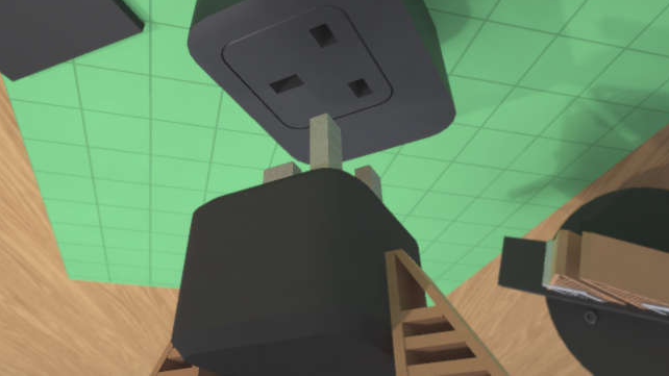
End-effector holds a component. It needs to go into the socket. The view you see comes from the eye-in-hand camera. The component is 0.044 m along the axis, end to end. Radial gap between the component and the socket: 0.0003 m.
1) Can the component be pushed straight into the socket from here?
Yes. It's lined up and straight, so guide it straight in.
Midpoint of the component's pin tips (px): (310, 159)
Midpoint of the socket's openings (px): (310, 75)
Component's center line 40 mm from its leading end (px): (310, 348)
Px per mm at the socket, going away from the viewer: 2.6
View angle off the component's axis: 57 degrees
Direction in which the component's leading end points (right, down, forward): [0.00, -0.76, 0.65]
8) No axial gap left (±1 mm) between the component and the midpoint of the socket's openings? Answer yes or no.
No
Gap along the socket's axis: 26.8 mm
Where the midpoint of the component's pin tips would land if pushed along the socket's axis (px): (310, 74)
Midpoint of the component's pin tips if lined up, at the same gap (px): (310, 160)
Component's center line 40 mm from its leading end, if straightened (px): (310, 348)
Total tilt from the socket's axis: 0 degrees
